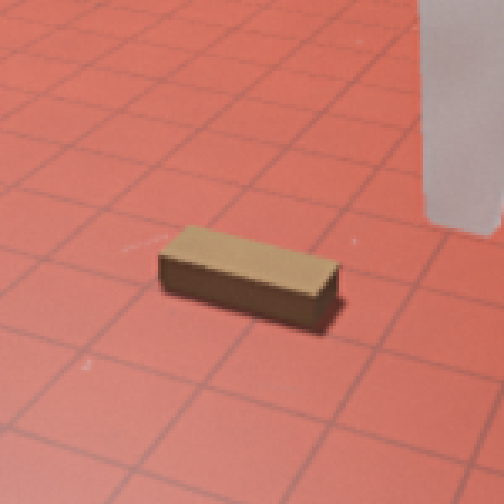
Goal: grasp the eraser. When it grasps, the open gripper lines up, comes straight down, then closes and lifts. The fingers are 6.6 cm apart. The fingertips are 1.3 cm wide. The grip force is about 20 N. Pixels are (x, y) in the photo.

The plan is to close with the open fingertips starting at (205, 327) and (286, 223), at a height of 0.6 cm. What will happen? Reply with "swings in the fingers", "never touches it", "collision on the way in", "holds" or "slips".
holds
